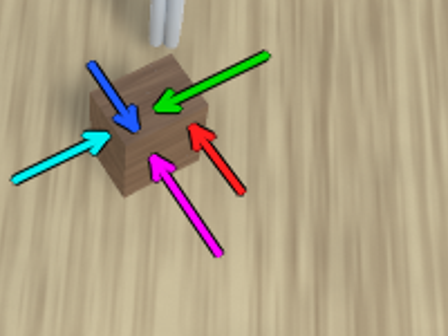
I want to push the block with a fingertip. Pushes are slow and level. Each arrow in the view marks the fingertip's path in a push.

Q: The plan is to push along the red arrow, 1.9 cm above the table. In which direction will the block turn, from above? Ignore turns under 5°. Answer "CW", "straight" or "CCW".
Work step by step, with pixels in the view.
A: The push goes from (241, 191) to (193, 128).
In the view, it goes mostly up.
The center of mass is at (146, 127). Projected to the push's height, it's at (146, 132).
The push's line passes right of the center of mass.
Pushing up, right of the center of mass, turns it counterclockwise.
Answer: CCW
